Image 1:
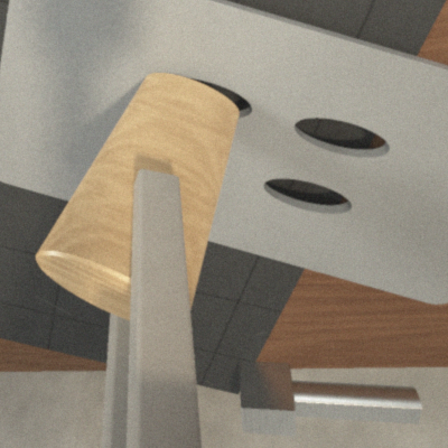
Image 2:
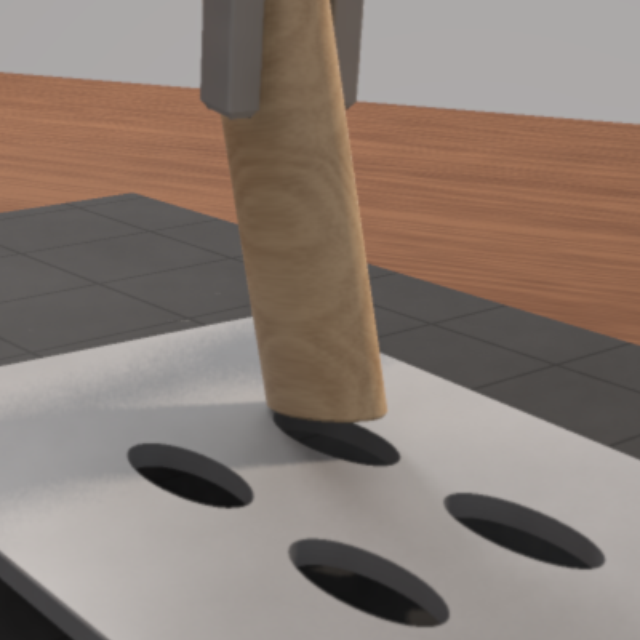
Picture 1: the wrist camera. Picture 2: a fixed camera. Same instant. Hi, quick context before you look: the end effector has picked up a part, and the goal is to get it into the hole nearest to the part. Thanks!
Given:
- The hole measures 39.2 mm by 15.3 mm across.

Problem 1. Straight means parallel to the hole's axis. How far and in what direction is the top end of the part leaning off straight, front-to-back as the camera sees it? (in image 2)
8° away from the camera
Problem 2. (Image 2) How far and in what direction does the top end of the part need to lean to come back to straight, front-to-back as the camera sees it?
8° toward the camera
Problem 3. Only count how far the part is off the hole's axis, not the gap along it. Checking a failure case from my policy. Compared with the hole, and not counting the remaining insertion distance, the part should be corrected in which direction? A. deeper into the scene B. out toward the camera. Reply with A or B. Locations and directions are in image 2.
B
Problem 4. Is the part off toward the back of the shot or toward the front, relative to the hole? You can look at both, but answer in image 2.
Toward the back
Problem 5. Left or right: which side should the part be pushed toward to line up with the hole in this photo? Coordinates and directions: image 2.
right
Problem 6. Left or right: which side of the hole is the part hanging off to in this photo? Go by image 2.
left
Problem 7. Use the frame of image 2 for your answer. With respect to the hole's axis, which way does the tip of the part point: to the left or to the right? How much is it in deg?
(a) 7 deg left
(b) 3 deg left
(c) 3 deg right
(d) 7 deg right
d
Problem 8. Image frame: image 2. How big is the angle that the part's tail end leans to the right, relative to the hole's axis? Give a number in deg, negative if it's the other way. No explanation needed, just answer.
-7
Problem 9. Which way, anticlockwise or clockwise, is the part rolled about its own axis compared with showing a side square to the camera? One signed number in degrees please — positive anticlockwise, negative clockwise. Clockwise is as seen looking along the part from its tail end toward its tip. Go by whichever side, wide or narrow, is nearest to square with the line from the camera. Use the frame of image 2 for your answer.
32
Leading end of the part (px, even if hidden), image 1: (191, 95)
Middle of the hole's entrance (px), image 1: (204, 98)
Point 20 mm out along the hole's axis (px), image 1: (203, 128)
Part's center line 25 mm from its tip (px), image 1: (176, 133)
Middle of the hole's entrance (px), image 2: (334, 436)
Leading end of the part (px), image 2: (325, 410)
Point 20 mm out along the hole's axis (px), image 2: (332, 340)
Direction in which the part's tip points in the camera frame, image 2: [0.13, 0.97, 0.22]
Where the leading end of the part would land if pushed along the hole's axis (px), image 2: (325, 426)
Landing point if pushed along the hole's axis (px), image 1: (192, 90)
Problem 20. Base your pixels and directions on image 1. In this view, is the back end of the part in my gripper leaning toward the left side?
Yes
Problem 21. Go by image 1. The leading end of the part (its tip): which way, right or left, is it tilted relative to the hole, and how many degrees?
Right, 11°
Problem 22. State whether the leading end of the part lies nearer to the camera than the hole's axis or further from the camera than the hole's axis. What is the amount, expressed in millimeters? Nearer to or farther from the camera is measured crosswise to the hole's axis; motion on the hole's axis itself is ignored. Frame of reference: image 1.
Nearer, 3 mm
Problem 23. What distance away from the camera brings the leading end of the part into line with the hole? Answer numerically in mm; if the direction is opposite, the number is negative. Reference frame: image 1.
3
